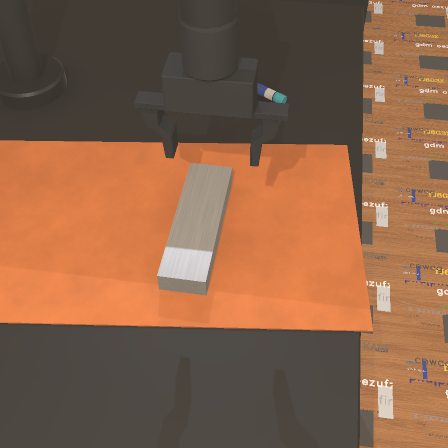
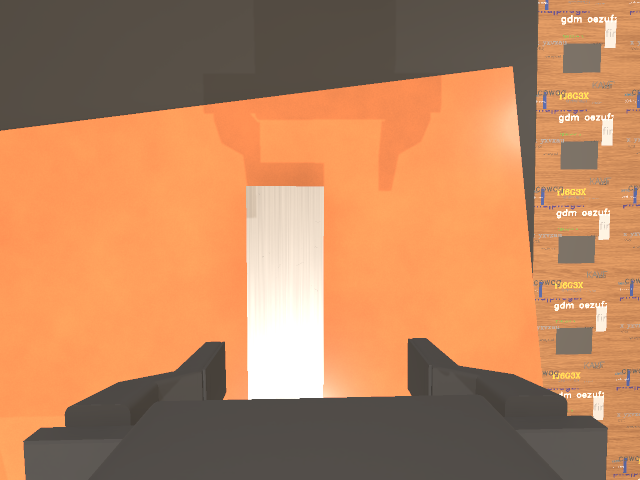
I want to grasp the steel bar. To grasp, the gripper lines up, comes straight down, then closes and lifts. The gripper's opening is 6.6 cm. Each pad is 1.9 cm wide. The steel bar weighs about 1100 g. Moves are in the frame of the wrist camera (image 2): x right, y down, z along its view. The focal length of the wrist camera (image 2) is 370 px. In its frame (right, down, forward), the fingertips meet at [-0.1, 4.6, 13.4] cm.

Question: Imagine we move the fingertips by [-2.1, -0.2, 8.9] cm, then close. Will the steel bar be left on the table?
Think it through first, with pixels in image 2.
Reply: Open fingertips: [229, 313] and [338, 311]
Their height above the table: 1.2 cm
Way in: clear.
The fingers overlap it by 0.8 cm from their tips.
Width at the pads: 4.4 cm
Once gripped, the pads press on it head-on.
Weight: about 1100 g
Center of mass: [286, 310], 0.1 cm horizontally from the middle of where it's gripped
The pads can hold that.
Answer: No
